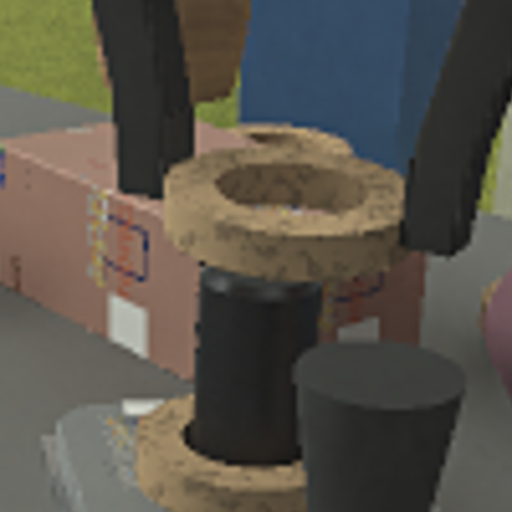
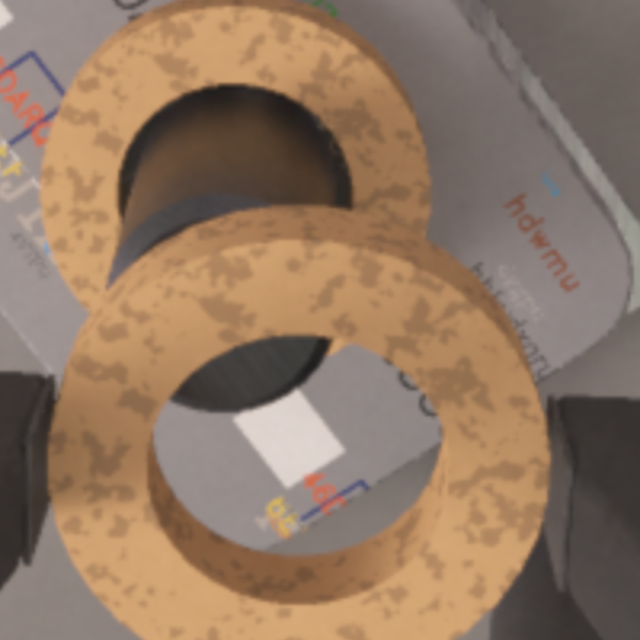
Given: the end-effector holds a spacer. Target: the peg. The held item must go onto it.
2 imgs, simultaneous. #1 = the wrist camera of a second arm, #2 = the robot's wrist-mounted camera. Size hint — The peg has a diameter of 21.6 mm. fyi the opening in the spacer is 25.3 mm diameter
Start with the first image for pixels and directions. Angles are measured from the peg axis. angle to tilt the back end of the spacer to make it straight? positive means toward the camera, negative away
-2°
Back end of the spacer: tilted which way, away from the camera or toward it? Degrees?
Toward the camera, 2°
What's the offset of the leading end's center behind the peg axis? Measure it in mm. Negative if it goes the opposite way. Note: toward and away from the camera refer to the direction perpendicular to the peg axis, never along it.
-9
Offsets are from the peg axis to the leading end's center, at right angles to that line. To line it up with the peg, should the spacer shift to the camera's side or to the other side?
the other side
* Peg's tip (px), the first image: x=262, y=268
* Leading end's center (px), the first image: x=289, y=233
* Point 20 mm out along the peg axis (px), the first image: x=269, y=156
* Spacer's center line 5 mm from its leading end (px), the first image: x=291, y=204
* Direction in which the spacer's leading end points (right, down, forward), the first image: [-0.09, 0.88, 0.47]
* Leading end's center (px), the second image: x=297, y=427
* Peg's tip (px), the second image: x=221, y=312
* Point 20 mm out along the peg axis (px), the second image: x=210, y=406
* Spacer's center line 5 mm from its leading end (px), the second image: x=298, y=456
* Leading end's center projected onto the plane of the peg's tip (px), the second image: x=298, y=381
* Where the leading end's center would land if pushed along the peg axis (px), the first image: x=285, y=287
